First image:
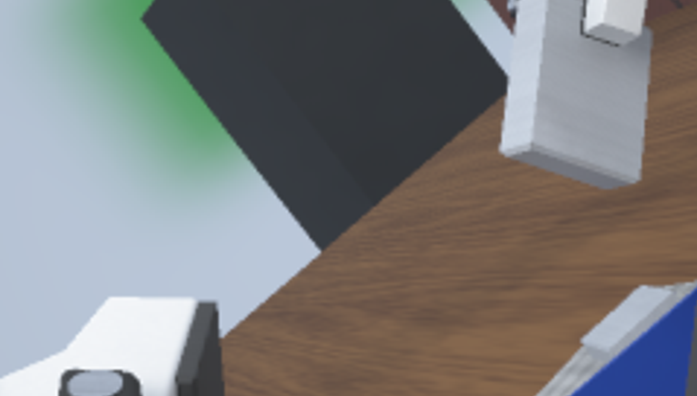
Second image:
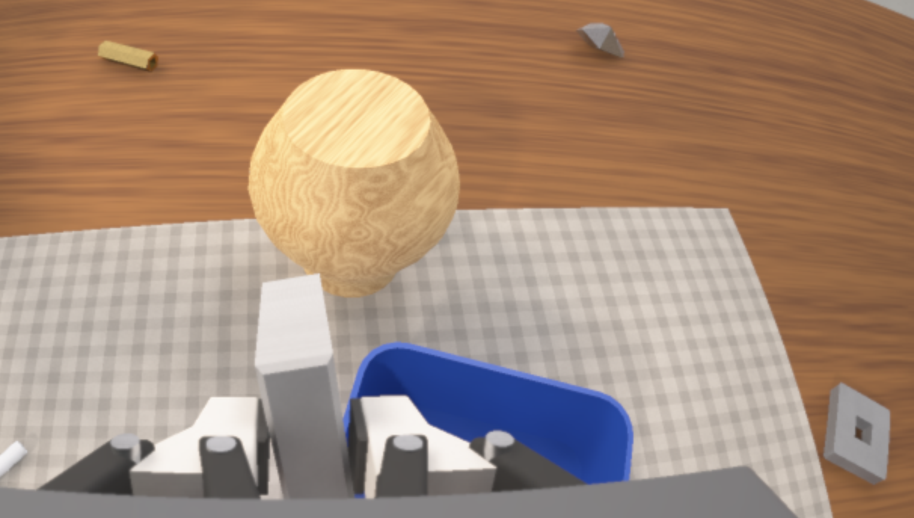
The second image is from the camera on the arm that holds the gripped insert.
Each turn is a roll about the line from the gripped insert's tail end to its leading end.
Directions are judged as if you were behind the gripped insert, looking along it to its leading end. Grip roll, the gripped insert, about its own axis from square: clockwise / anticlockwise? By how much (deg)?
10 deg anticlockwise
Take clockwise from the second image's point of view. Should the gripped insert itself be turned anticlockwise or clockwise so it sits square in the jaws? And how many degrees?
10 deg clockwise
